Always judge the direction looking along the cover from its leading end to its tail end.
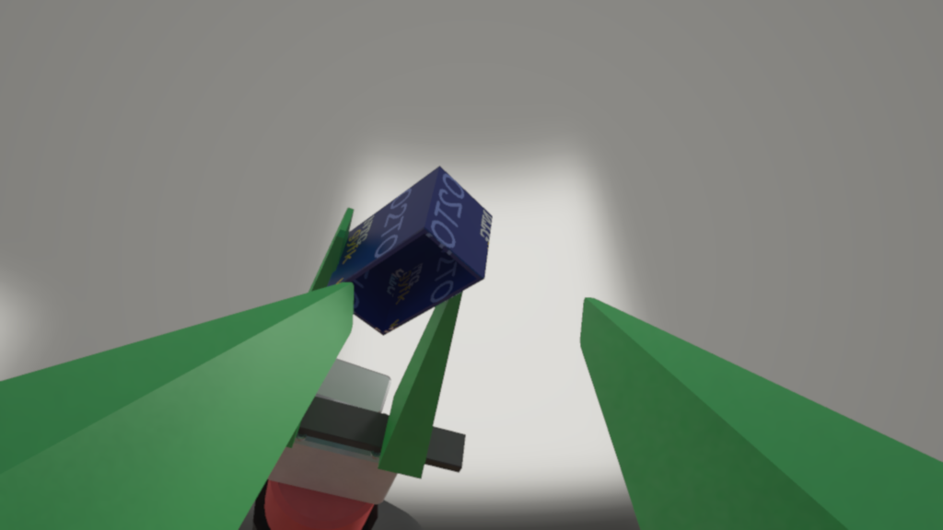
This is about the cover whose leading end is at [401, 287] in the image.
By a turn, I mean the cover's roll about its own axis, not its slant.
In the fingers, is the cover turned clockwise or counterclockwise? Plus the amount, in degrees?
clockwise, 30°
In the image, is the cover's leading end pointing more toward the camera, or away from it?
toward
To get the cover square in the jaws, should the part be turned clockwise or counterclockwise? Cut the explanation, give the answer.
counterclockwise
